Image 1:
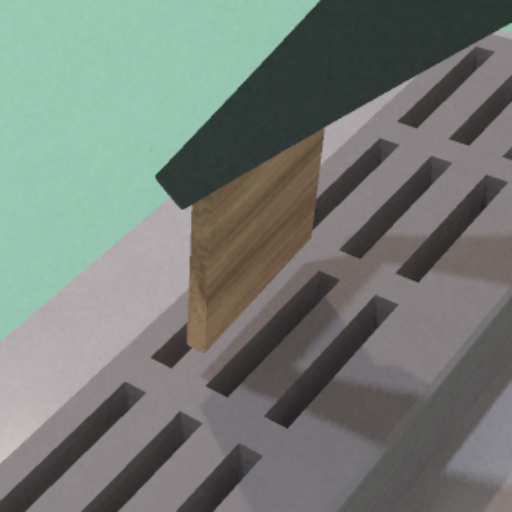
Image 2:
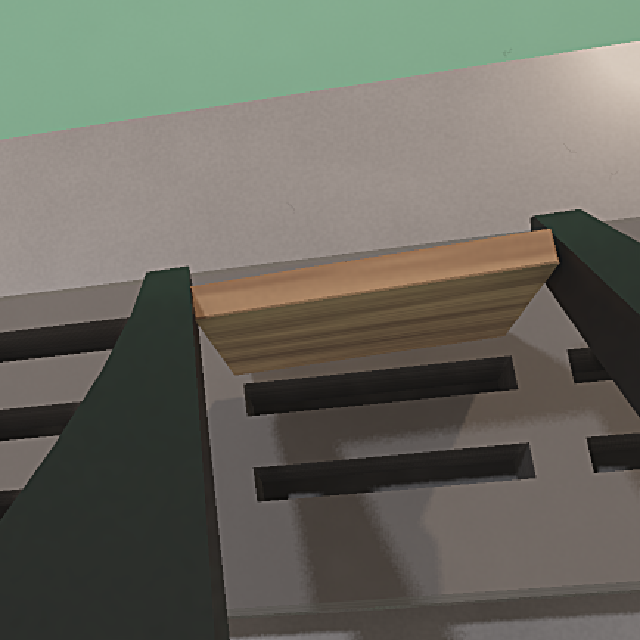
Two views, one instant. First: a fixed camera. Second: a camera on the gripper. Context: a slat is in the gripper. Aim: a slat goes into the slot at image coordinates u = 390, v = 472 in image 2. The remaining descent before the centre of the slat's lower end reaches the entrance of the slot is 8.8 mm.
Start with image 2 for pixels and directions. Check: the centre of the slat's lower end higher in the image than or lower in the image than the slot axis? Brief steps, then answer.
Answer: Lower end at [364, 343], slot at [390, 472]
Gap along the axis ≈ 8.8 mm
Pushed straight in, it lands at [363, 357]
Its miss has a component of 116.6 px toward the top of the picture
Scale that way ≈ 7.12 px/mm
Offset = 116.6 / 7.12 = 16.4 mm
=> Higher
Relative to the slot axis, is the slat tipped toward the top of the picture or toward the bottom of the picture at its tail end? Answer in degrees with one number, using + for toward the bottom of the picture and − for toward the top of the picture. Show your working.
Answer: Lower end at [364, 343]
30 mm back along its center line: [366, 302]
If it were straight, that would be at [365, 284]
The difference has a component of 18.1 px toward the bottom of the picture
At about 8.53 px/mm, that's 18.1 / 8.53 = 2.1 mm
Its tail end leans asin(2.1 / 30) = 4° that way, so its lower end points toward the top of the picture
=> +4
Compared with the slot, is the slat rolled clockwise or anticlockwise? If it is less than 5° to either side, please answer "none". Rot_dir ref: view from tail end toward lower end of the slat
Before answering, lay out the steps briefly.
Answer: Across its lower end, its midline runs from [232, 363] to [501, 323]
Matched to the slot, that would run from [232, 358] to [502, 328]
So it's rolled about 2° anticlockwise
=> none
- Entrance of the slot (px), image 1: [333, 358]
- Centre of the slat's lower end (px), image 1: [251, 289]
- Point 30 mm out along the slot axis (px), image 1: [341, 227]
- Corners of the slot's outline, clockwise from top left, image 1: [375, 294], [398, 304], [287, 428], [263, 416]
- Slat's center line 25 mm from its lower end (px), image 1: [260, 183]
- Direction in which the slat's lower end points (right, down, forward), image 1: [0.07, 0.75, 0.66]
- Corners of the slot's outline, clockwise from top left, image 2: [253, 467], [529, 442], [536, 478], [257, 502]
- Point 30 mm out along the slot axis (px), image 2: [397, 440]
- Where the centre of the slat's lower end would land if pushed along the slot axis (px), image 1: [251, 324]
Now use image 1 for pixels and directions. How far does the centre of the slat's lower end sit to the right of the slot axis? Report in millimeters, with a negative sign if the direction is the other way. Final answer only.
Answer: -14.7
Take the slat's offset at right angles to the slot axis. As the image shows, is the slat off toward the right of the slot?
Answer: No
